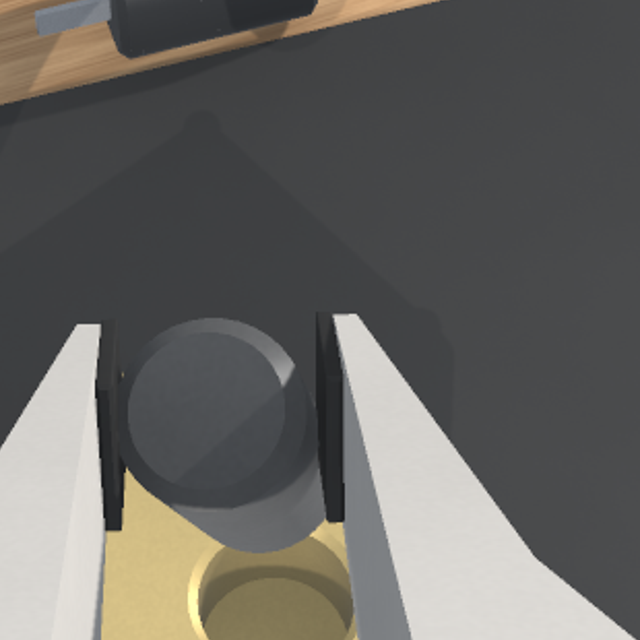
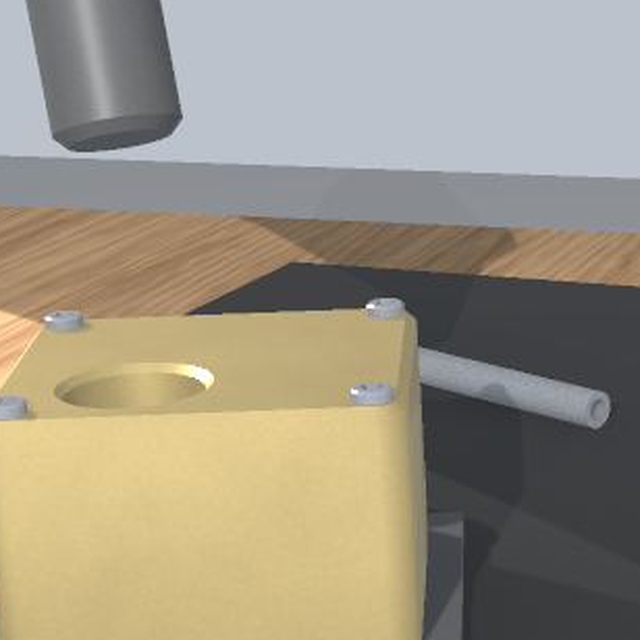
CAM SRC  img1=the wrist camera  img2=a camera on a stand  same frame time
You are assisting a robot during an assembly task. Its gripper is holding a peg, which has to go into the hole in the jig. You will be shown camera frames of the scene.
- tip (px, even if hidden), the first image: (261, 473)
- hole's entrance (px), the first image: (276, 596)
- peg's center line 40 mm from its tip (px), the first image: (210, 414)
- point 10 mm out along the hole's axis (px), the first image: (276, 568)
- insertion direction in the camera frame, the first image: [0.01, 0.56, 0.83]
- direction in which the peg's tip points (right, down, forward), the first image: [0.15, 0.27, 0.95]
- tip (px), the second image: (120, 140)
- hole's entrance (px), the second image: (134, 384)
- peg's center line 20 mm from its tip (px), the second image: (96, 13)
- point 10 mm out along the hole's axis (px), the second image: (128, 325)
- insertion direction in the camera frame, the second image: [0.03, 0.94, 0.35]
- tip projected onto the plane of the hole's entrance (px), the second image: (144, 381)
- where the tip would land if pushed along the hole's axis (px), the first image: (260, 596)
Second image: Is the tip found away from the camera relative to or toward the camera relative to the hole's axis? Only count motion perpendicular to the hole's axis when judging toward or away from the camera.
away
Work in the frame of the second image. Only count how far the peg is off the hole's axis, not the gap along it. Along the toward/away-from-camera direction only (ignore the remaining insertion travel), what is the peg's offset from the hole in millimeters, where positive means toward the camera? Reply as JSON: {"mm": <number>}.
{"mm": -1.4}
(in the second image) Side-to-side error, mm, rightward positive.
1.7 mm
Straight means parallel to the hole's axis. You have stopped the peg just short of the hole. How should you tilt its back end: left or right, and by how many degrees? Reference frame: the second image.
Right, 4.9°
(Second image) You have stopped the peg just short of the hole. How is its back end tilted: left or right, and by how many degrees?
Left, 4.9°
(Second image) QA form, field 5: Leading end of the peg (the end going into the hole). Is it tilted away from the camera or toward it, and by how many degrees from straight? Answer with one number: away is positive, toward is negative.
-19.2°
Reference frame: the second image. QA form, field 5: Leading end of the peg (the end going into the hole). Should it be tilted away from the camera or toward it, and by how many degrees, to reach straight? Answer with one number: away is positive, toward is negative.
19.2°
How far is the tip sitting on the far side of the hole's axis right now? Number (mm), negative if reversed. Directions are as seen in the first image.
-0.1
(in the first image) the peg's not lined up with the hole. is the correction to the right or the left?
to the right
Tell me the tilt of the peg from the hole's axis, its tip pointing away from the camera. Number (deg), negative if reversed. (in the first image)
18.3
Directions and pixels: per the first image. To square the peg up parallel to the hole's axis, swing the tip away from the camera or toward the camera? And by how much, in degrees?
toward, 18.3°
